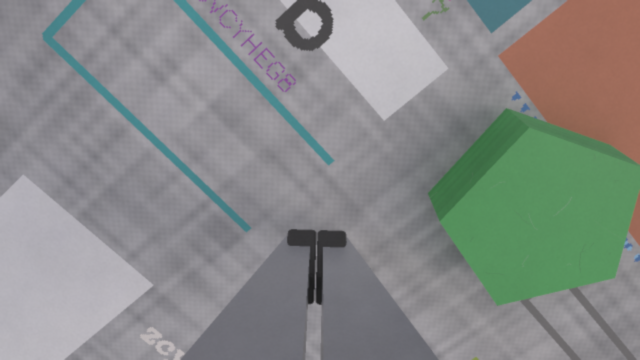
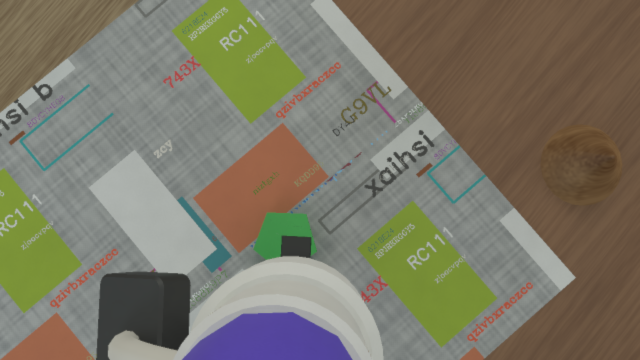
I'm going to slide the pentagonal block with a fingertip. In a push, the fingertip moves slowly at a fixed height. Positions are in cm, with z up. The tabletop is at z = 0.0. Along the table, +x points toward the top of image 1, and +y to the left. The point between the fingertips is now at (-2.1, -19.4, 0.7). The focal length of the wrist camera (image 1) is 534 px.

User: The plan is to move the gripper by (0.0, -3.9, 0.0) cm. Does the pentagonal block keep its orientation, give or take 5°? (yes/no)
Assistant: no

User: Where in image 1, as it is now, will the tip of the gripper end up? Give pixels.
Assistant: (486, 244)

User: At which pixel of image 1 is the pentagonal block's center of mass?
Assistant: (532, 208)

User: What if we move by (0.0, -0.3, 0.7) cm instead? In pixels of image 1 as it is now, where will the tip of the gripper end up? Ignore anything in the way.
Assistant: (330, 260)

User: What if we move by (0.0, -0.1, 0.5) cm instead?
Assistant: (319, 254)
